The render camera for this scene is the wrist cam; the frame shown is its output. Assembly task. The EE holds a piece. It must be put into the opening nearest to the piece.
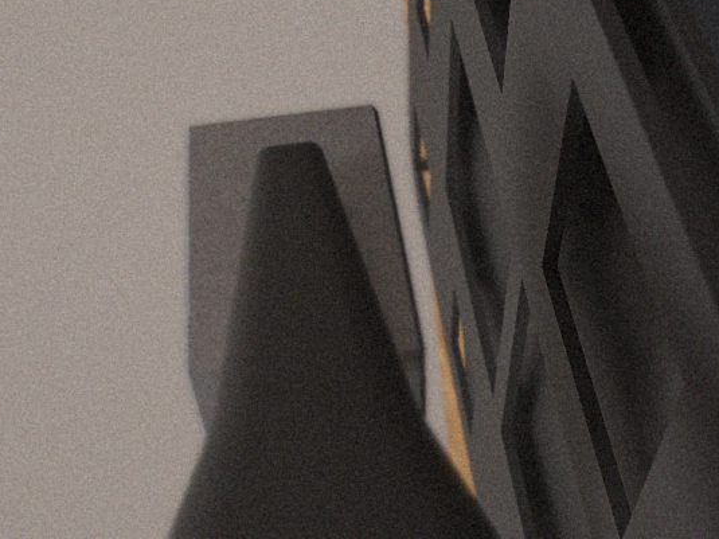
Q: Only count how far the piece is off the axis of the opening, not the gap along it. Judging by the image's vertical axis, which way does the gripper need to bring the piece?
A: Down

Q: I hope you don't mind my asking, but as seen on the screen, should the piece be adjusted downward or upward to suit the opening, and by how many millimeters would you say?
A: Downward, 2 mm

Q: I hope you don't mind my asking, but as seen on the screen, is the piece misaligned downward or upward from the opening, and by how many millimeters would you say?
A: Upward, 2 mm
